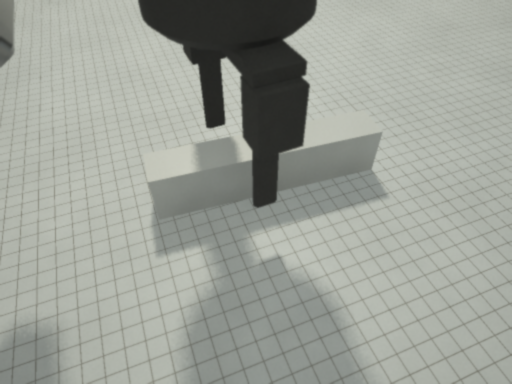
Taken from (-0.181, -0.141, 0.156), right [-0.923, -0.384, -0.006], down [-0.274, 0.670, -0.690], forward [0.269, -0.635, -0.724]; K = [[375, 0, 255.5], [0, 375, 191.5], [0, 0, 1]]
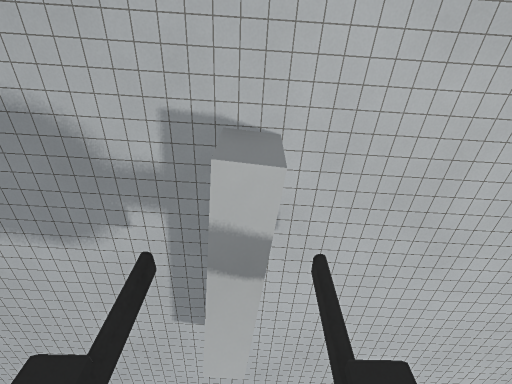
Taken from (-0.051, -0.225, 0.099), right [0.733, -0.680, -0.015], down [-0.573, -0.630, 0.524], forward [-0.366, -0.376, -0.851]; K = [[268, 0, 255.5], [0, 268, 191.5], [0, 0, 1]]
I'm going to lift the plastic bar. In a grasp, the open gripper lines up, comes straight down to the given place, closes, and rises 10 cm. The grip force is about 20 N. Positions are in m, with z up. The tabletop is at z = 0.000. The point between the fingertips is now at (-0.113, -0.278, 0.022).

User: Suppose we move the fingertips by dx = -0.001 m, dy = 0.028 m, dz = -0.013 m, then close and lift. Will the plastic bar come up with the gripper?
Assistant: No.

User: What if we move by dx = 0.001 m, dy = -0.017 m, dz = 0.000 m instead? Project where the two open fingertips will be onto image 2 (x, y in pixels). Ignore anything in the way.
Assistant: (190, 281) and (338, 283)

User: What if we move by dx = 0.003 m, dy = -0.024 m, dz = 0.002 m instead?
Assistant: (203, 291) and (352, 293)

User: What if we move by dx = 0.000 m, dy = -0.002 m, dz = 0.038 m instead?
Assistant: (116, 365) and (338, 369)

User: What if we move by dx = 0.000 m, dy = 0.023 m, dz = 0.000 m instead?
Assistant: (103, 228) and (273, 230)
